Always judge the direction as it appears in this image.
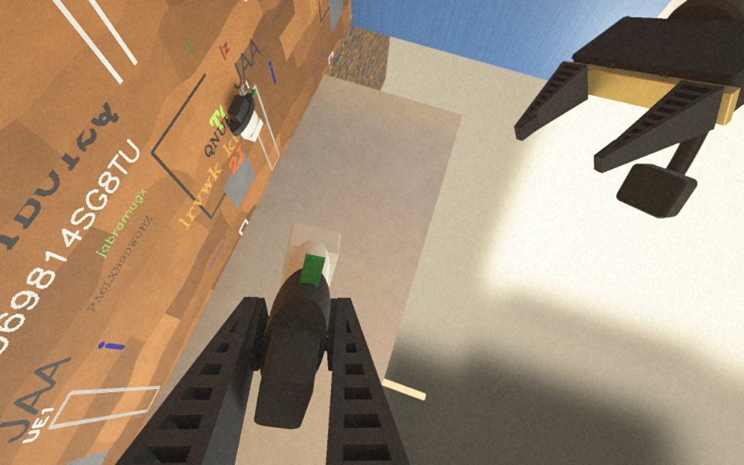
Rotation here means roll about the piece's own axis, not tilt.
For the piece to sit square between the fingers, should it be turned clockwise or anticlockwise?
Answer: Anticlockwise
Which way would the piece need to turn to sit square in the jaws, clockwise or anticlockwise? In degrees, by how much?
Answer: Anticlockwise, 13.2°
